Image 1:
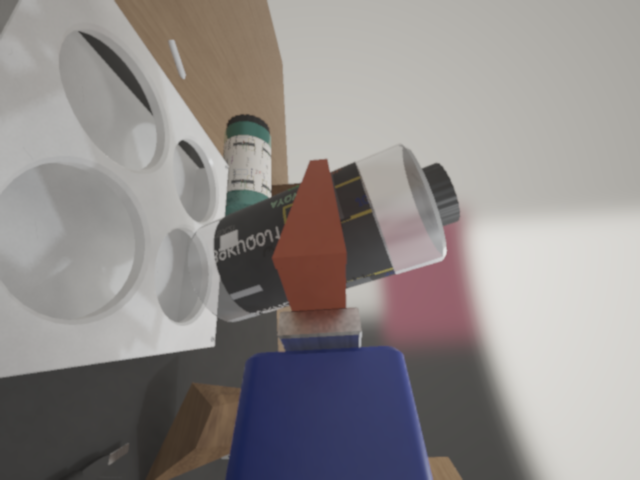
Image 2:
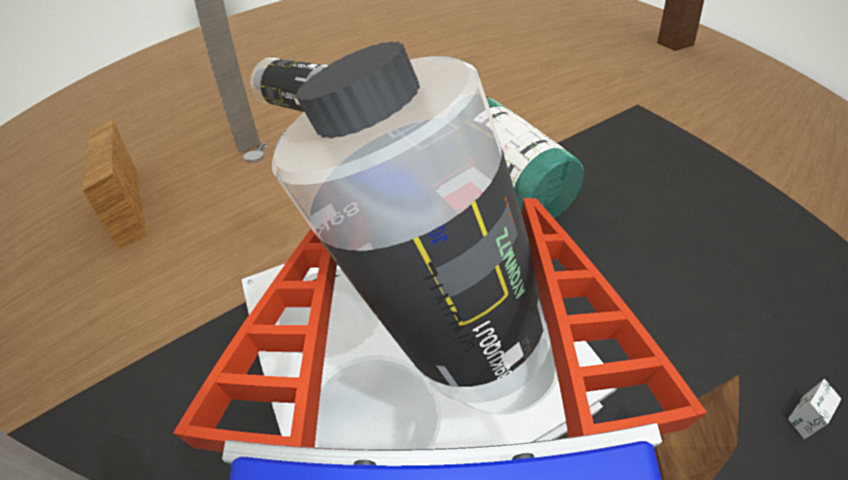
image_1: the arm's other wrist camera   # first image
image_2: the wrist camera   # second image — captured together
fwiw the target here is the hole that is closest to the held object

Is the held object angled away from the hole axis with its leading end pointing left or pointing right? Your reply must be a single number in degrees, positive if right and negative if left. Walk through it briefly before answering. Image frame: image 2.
Leading end at (483, 342)
50 mm back along its center line: (450, 274)
If it were straight, that would be at (494, 273)
The difference has a component of 42.6 px left
At about 2.66 px/mm, that's 42.6 / 2.66 = 16.0 mm
Its tail end leans asin(16.0 / 50) = 19° that way, so its leading end points right
Answer: 19

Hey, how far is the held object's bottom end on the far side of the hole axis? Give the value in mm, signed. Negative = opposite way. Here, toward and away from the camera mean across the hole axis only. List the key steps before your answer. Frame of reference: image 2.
Image 2: leading end at (483, 342), hole at (499, 356)
Image 1: leading end at (225, 271), hole at (188, 273)
Let g be the gap along the axis, d the offset away from image 2's camera, and s the offset to the right in image 2
s ≈ -9.2 mm
In image 2 it looks 4.6 mm out along the axis: 0.5 g + 0.87 d + 0.03 s = 4.6
In image 1 it looks 20.5 mm out along the axis: 0.86 g + 0.41 d + 0.29 s = 20.5
Solving: g = 33.4 mm, d = -13.6 mm
Answer: -13.6

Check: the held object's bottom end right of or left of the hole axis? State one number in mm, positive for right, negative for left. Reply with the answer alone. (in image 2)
-9.2
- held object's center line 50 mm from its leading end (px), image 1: (295, 246)
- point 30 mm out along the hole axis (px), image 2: (506, 326)
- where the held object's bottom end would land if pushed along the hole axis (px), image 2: (478, 373)
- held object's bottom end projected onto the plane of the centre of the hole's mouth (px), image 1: (174, 274)

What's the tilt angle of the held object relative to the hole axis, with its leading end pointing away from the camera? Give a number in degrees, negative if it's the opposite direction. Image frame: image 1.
13

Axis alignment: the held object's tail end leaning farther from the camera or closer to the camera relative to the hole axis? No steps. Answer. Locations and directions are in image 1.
closer
